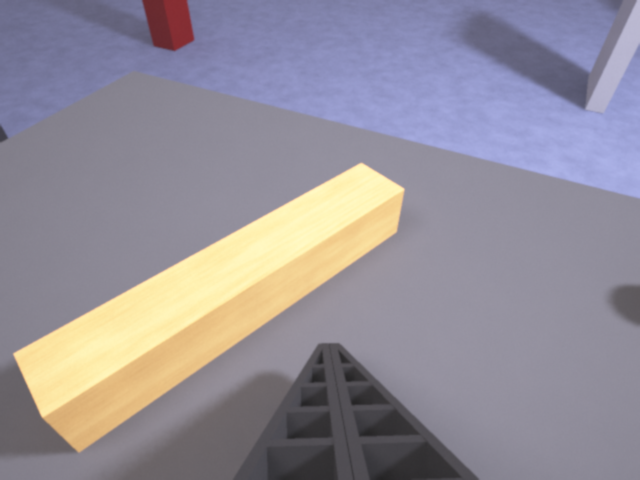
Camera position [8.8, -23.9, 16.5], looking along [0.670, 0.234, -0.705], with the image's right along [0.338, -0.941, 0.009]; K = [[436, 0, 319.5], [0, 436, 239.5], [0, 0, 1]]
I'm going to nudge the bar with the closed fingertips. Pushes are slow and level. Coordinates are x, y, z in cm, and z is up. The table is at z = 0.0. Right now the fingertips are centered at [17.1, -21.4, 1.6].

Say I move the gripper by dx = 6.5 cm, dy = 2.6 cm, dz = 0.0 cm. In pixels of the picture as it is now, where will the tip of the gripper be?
[321, 230]

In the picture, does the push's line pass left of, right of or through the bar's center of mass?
Right of it

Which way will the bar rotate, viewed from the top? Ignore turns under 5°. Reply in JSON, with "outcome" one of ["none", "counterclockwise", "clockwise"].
{"outcome": "counterclockwise"}
